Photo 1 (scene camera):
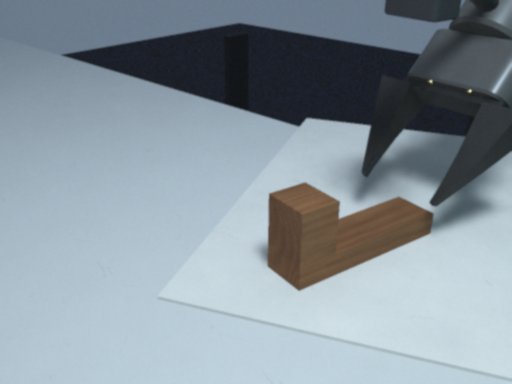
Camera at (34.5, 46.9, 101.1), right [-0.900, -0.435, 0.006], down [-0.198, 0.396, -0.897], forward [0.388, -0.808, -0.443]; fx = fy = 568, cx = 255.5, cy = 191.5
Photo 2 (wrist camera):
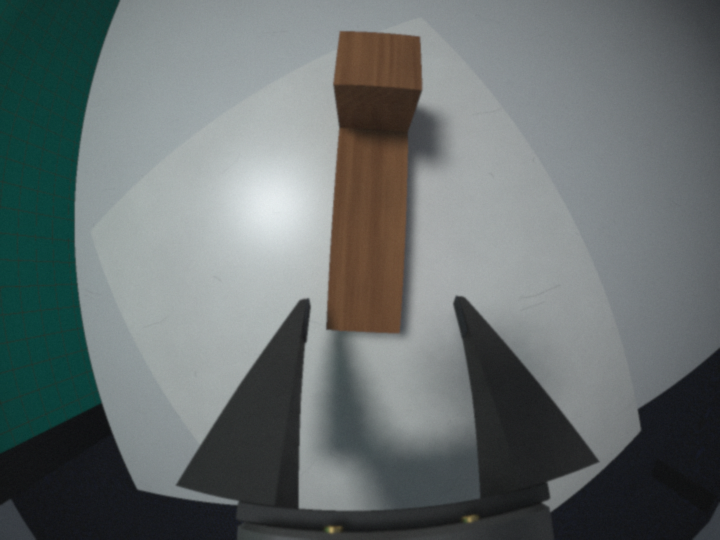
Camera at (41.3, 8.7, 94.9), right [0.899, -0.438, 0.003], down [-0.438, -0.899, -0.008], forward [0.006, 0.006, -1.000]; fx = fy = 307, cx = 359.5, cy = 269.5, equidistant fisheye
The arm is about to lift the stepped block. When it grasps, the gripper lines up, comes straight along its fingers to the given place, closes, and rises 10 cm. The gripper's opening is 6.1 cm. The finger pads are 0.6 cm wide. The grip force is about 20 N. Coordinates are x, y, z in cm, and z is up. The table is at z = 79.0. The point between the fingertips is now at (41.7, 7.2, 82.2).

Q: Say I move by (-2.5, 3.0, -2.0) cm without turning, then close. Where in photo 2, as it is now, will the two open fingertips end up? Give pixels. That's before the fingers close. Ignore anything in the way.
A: (248, 265) and (370, 263)

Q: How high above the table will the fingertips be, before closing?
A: 1.2 cm

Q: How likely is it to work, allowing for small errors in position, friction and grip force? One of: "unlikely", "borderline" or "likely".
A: unlikely

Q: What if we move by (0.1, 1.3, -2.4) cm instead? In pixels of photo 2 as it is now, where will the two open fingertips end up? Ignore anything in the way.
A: (308, 273) and (430, 272)

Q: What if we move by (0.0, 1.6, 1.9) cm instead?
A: (282, 267) and (451, 265)
